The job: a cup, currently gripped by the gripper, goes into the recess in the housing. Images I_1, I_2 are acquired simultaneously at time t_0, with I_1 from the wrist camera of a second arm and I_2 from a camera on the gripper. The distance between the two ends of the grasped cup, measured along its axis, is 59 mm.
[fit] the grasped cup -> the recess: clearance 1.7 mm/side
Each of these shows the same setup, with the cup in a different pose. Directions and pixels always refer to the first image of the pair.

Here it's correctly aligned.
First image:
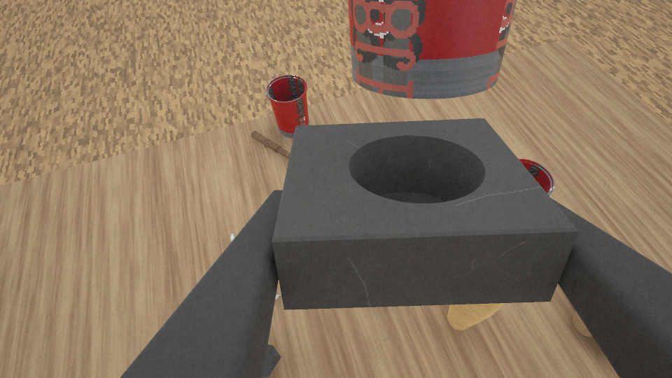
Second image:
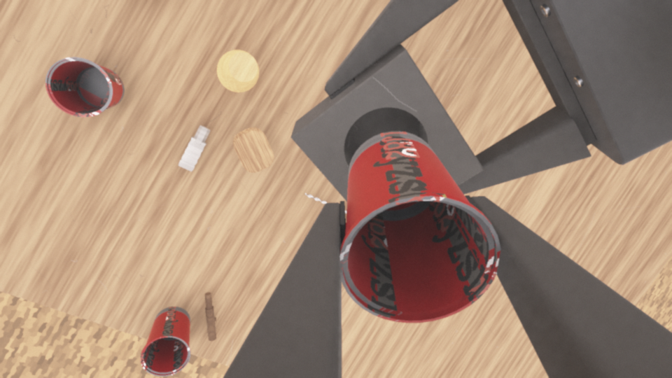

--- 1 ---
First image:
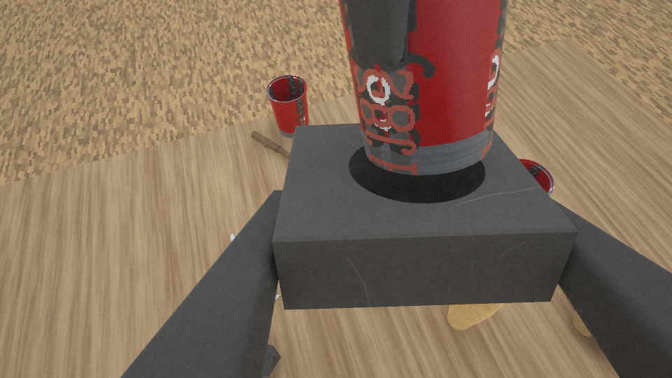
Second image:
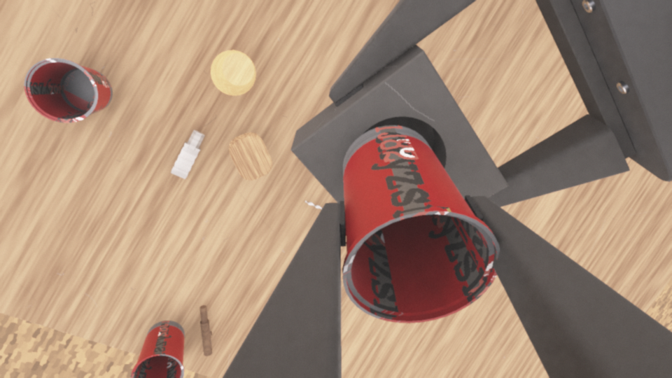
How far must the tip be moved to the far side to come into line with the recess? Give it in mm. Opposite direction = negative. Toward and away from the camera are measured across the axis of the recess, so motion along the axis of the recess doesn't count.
-5

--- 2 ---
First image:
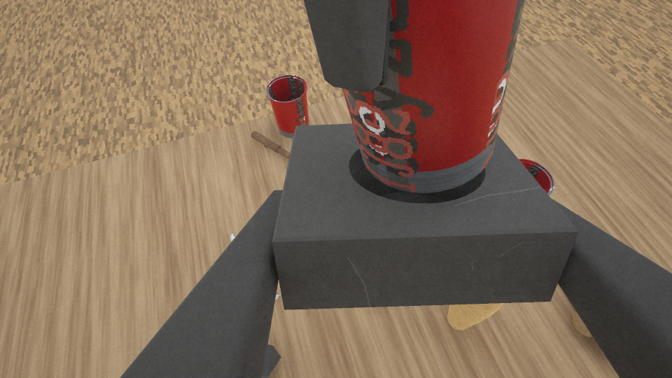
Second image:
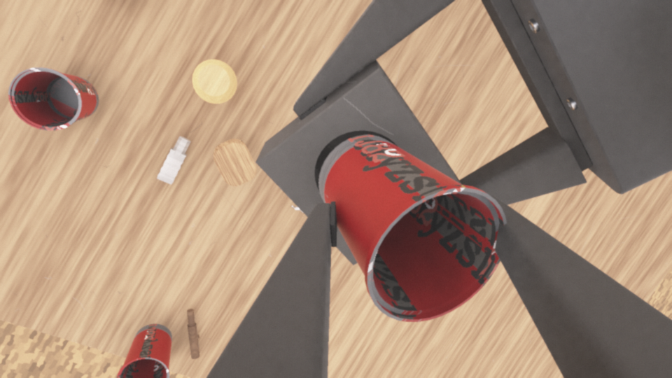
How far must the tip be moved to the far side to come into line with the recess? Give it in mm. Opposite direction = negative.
1
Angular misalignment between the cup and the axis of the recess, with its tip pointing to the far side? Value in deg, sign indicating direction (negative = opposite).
18

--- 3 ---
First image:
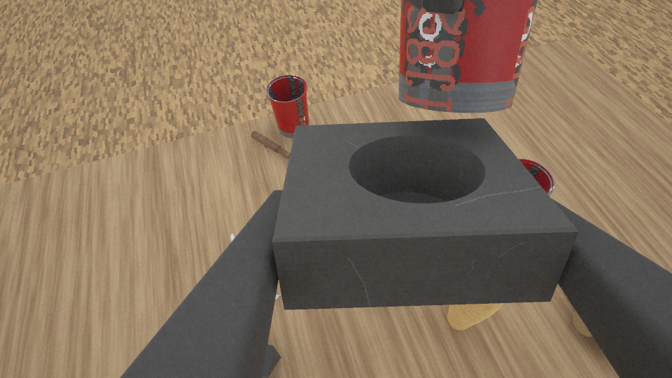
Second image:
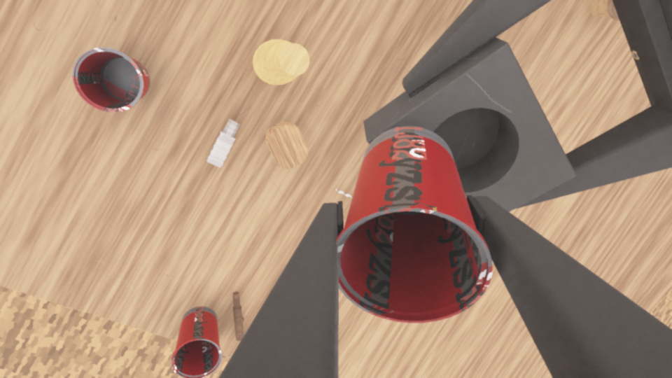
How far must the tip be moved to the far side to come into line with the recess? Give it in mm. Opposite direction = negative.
-28
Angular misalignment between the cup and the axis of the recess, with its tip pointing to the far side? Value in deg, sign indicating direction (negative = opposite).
-9

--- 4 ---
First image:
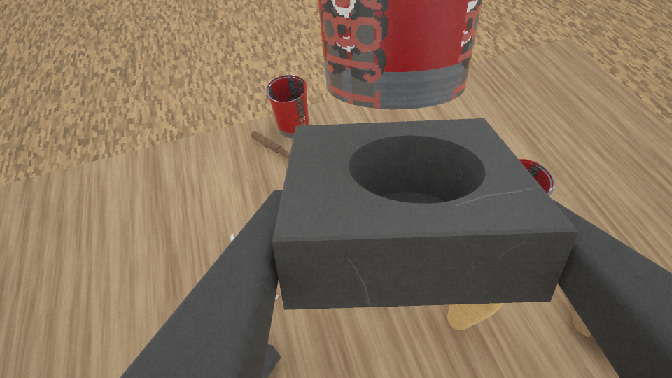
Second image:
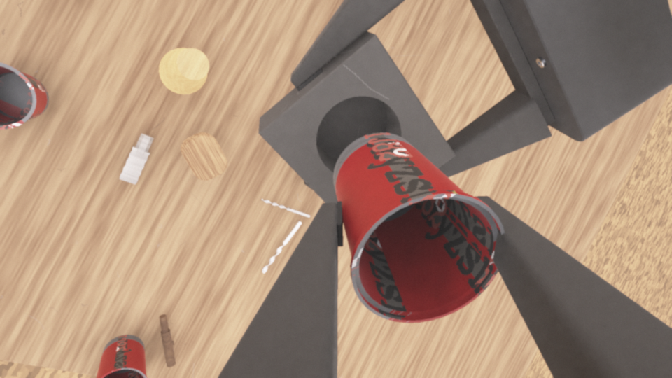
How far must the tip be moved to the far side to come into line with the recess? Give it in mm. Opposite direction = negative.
-1
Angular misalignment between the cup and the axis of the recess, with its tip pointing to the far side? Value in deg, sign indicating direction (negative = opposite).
0
